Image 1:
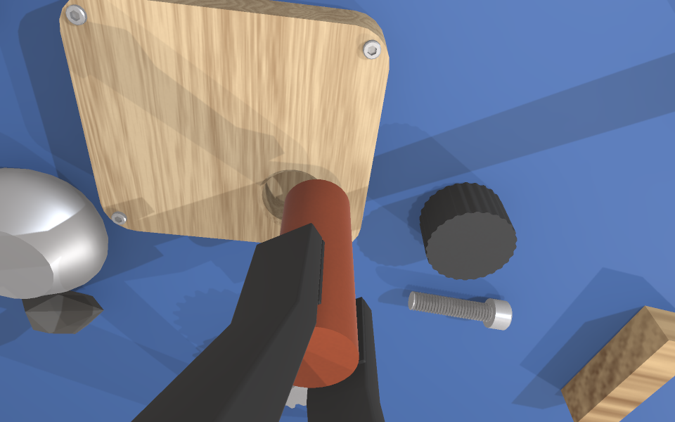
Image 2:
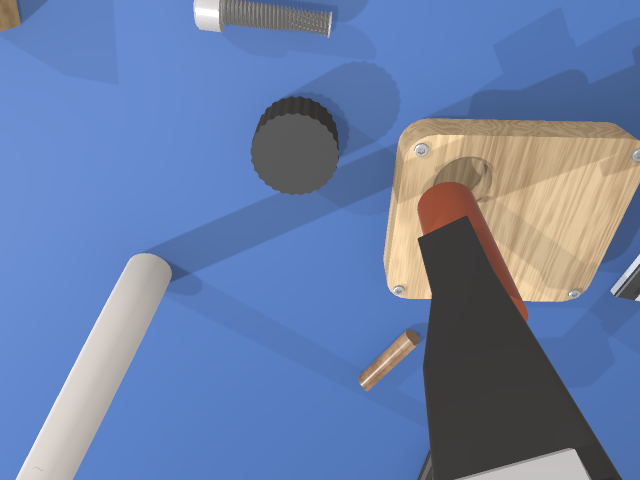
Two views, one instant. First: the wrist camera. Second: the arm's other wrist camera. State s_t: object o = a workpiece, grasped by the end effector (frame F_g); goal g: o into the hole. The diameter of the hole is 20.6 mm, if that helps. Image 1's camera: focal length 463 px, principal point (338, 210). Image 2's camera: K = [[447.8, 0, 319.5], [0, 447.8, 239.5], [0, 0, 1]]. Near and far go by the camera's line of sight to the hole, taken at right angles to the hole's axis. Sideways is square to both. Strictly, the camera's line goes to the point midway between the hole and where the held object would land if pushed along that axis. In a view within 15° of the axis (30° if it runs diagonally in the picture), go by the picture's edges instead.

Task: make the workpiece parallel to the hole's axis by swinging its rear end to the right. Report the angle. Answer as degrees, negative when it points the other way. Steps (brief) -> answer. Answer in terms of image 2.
Tip at (445, 206)
10 mm back along its center line: (451, 222)
If it were straight, that would be at (452, 221)
The difference has a component of 1.0 px to the left
At about 3.04 px/mm, that's 1.0 / 3.04 = 0.3 mm
Its rear end leans asin(0.3 / 10) = 2° that way, so its tip points to the right
Final answer: 2

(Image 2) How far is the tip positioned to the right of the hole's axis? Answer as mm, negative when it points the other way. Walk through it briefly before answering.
Tip at (445, 206), hole at (464, 185)
Gap along the axis ≈ 8.4 mm
Pushed straight in, it lands at (440, 195)
Its miss has a component of 25.6 px to the left
Scale that way ≈ 2.82 px/mm
Offset = 25.6 / 2.82 = 9.1 mm
Final answer: -9.1
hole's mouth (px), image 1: (292, 200)
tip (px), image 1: (317, 207)
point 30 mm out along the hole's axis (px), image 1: (282, 262)
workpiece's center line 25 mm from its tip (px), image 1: (314, 261)
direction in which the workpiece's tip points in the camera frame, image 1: [-0.01, -0.58, 0.82]
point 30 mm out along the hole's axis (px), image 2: (489, 231)
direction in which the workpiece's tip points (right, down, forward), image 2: [0.04, -0.59, 0.80]
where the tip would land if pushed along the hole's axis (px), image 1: (318, 192)
